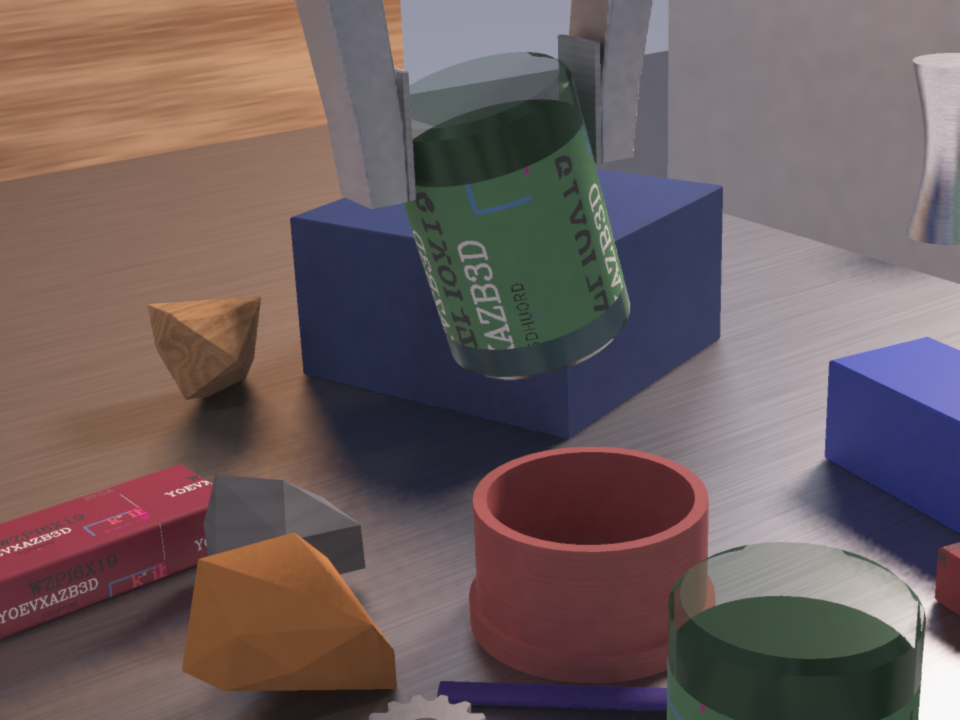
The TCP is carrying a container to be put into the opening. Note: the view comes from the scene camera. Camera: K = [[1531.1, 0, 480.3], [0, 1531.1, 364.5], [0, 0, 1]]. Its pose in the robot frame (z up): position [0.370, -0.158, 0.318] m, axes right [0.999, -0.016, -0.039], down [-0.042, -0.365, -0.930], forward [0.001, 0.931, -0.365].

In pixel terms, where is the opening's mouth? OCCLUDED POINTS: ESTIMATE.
(590, 495)
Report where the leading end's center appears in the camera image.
(541, 333)
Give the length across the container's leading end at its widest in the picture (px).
167
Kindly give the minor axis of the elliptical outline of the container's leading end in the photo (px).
79
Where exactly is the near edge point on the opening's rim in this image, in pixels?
(592, 545)
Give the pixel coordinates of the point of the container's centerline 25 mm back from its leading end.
(515, 240)
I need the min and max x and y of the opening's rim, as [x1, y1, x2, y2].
[487, 451, 695, 544]
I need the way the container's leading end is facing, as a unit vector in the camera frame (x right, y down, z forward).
[0.26, 0.84, 0.48]
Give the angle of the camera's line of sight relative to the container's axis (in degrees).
61.8
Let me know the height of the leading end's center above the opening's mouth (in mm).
39.0
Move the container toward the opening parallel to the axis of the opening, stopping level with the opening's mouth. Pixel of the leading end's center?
(545, 481)
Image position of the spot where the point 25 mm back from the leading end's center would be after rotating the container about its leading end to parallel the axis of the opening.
(539, 231)
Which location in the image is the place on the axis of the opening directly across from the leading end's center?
(587, 343)
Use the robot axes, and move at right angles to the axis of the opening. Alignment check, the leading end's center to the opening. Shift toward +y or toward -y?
-y
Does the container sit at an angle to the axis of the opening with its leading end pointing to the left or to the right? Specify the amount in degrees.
12.6 degrees right
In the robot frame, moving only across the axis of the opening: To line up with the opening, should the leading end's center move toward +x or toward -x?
+x
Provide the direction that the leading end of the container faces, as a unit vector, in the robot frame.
[0.23, 0.14, -0.96]
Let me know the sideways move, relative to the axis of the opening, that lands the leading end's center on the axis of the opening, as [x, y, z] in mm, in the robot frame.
[10.2, -8.5, 0.0]
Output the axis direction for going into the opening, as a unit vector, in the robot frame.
[0.00, 0.00, -1.00]
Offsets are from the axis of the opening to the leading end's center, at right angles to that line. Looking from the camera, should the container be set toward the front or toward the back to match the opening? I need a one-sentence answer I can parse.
It should be set toward the front.
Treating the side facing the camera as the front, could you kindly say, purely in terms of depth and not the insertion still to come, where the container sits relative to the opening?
Behind it
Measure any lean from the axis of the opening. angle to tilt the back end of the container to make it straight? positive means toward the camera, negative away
-8.9°
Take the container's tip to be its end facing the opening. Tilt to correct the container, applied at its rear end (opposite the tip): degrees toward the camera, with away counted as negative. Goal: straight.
-8.9°
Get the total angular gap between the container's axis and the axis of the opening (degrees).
15.4
